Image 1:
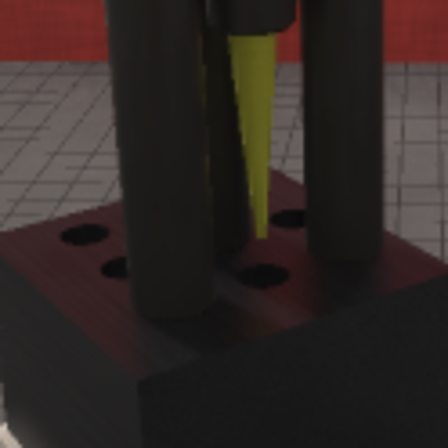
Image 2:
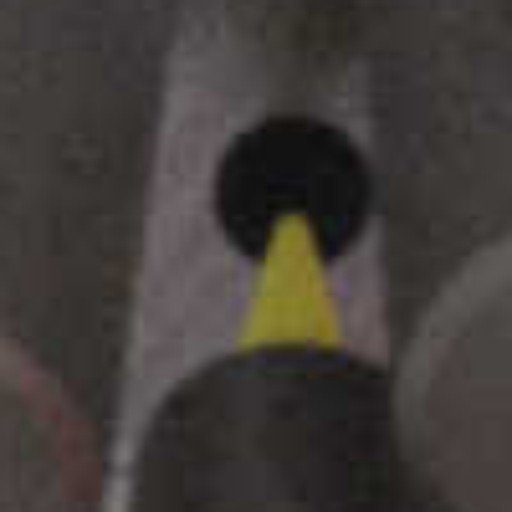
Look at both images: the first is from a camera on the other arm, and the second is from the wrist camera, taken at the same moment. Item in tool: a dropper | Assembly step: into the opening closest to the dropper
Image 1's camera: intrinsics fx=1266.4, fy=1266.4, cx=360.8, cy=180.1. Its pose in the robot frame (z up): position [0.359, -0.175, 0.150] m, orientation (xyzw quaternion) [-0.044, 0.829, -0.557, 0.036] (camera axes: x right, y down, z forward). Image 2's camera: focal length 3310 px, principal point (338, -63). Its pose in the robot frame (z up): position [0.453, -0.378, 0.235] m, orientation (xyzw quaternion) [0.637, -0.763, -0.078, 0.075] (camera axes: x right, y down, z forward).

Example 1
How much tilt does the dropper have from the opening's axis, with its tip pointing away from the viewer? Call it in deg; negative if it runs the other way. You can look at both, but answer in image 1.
+0.1
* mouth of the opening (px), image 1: (263, 276)
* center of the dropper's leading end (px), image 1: (260, 237)
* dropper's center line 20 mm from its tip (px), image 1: (256, 127)
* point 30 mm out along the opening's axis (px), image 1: (256, 112)
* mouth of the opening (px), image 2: (293, 194)
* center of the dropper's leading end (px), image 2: (292, 230)
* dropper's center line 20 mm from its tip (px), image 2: (292, 352)
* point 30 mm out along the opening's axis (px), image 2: (294, 372)
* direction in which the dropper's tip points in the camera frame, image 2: [-0.01, -0.22, 0.98]
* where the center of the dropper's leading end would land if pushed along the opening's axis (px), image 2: (292, 191)
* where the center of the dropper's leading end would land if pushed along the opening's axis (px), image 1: (262, 276)
